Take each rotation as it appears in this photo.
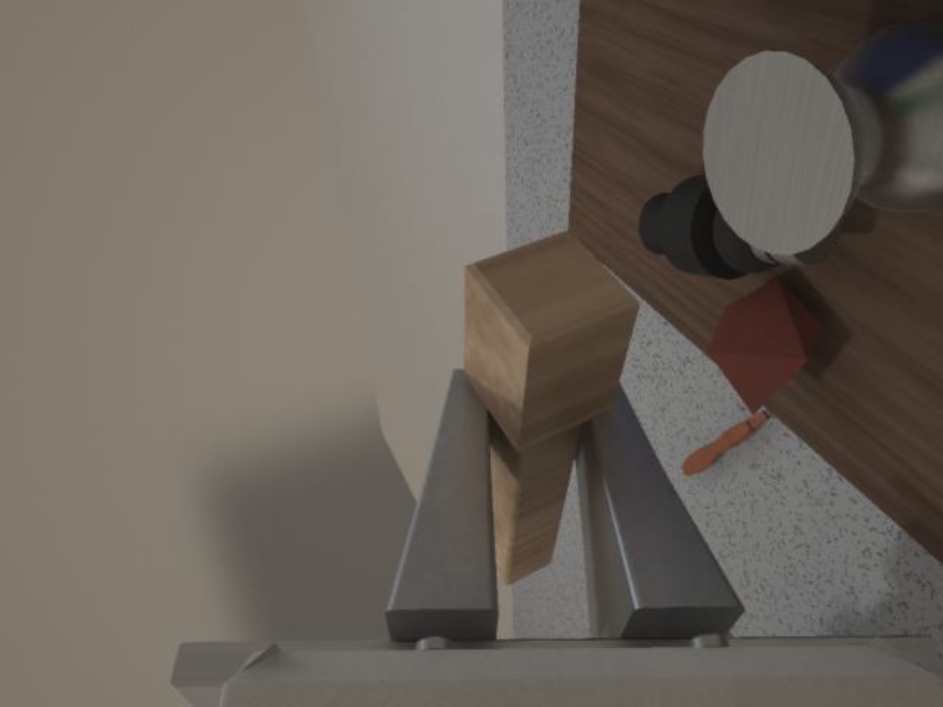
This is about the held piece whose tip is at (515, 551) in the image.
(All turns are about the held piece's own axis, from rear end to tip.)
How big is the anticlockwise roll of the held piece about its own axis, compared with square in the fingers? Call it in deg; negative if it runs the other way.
27
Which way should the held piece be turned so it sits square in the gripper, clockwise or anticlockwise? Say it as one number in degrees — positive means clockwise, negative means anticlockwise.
27
